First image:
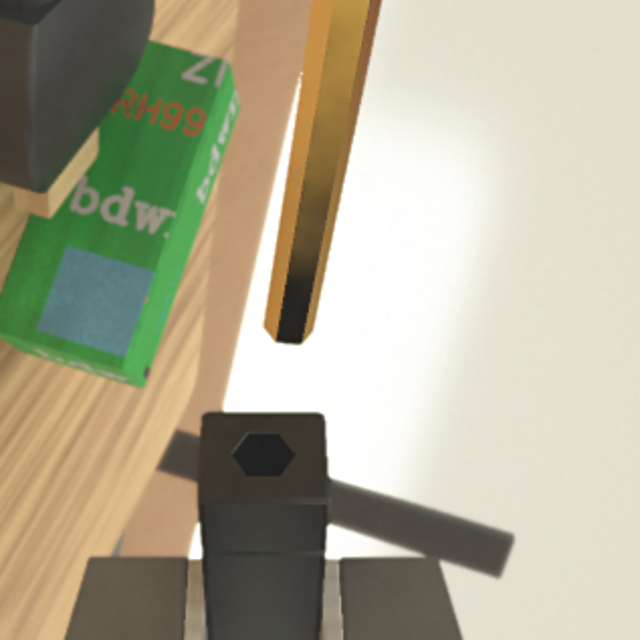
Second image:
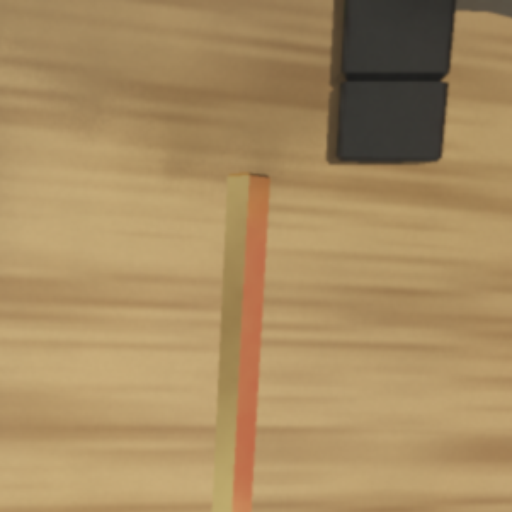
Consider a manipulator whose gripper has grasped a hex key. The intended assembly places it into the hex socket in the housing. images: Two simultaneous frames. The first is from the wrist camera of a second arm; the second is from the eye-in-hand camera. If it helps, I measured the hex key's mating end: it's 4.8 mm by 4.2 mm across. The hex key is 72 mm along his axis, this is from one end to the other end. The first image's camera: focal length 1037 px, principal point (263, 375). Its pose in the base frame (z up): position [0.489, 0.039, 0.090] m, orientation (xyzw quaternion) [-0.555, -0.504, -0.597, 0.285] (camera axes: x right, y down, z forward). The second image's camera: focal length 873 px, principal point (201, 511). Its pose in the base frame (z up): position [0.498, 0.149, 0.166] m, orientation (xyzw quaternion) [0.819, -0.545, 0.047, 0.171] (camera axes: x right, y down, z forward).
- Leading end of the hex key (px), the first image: (287, 331)
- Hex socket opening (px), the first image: (263, 453)
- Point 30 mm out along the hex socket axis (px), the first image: (263, 144)
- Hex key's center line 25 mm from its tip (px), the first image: (332, 82)
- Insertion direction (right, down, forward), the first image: [0.00, 0.69, 0.72]
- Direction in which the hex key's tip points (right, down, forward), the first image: [-0.12, 0.71, 0.69]
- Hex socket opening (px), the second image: (380, 163)
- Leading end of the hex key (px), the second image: (248, 175)
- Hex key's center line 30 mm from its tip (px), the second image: (233, 474)
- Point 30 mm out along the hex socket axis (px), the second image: (360, 451)
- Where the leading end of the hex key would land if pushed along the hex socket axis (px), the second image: (249, 162)
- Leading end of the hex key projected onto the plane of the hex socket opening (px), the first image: (287, 341)

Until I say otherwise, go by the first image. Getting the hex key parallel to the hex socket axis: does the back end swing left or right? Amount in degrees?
Left, 7°

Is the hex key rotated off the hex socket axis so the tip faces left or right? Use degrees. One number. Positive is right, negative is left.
-7

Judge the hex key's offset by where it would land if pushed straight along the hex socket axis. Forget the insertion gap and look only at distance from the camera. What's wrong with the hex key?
Too far from the camera.

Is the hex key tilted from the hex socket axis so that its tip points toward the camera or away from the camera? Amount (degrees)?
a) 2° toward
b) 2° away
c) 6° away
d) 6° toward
a

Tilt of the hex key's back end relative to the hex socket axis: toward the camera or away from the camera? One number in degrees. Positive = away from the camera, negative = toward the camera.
2

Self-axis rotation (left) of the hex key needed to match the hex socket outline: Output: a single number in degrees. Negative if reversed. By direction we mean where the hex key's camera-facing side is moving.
0

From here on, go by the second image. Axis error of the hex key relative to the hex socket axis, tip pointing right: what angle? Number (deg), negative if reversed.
1
